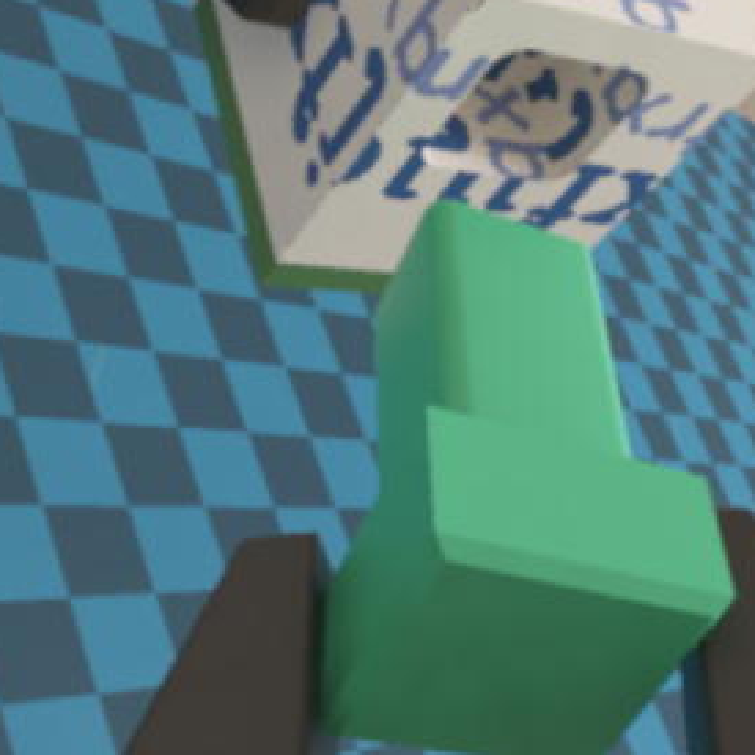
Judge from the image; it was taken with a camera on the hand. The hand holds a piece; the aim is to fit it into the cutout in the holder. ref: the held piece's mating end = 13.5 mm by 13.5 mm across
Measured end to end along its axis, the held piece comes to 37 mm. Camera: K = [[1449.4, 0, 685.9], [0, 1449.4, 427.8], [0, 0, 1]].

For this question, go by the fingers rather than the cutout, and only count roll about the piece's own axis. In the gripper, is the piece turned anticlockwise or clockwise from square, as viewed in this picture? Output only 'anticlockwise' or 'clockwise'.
clockwise
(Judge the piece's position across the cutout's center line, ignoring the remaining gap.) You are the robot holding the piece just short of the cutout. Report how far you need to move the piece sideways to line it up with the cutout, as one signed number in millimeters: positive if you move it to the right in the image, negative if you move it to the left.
+8.1 mm
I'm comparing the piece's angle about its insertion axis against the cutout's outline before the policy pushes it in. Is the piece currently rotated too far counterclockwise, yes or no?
Yes.
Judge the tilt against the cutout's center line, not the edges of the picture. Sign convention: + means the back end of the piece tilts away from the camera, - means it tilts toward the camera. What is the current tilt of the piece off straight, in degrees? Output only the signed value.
-24.0
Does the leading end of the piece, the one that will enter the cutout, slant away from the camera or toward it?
away
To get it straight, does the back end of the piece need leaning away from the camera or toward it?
Away from the camera
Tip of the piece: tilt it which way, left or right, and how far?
5.4° to the left
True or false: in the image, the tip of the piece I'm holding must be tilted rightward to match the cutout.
False
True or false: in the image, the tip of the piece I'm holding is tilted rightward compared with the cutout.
True
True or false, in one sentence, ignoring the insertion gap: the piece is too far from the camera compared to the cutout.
False, it is not too far from the camera.
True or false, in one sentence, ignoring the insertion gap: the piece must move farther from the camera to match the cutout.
True, it must move farther from the camera.
